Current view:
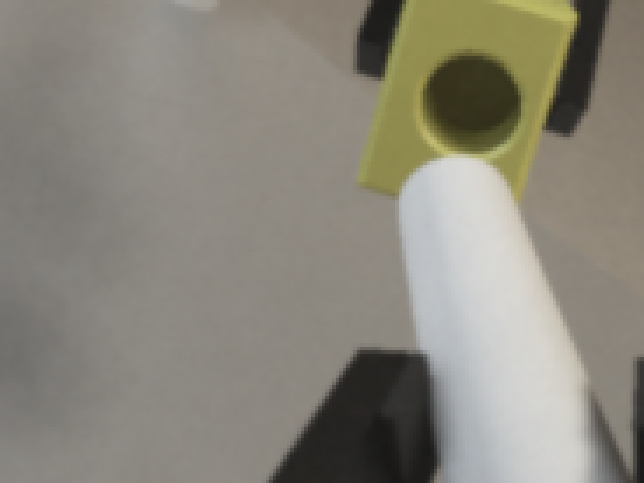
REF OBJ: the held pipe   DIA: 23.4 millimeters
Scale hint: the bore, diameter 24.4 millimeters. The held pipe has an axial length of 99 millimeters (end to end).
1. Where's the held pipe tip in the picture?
[455, 207]

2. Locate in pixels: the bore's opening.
[470, 106]

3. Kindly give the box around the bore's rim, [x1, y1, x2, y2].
[420, 56, 521, 155]

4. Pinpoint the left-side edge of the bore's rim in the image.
[420, 107]

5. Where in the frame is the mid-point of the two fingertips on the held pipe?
[535, 410]

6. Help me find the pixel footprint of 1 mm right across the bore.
4.2

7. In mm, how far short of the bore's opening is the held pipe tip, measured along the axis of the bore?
Unclear from nearly end-on: about 26 to 46 mm. A side view would settle it.

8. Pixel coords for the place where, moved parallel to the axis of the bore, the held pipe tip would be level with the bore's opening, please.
[464, 163]

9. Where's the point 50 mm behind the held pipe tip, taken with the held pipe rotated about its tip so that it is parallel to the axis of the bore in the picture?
[435, 314]

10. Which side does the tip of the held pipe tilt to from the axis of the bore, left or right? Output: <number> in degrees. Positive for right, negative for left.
-10

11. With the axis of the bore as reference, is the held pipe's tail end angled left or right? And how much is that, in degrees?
Right, 10°

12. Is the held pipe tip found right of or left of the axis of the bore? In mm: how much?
Left, 2.0 mm

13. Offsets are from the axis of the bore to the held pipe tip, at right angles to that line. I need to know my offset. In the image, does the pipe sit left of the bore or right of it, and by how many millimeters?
Left of it, 2.0 mm

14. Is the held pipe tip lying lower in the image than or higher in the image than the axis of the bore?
Lower

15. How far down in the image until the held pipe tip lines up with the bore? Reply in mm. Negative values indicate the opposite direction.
-13.9

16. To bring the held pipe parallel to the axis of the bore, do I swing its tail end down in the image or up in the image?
Up

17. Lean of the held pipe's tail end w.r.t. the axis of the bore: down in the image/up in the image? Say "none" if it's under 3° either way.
Down
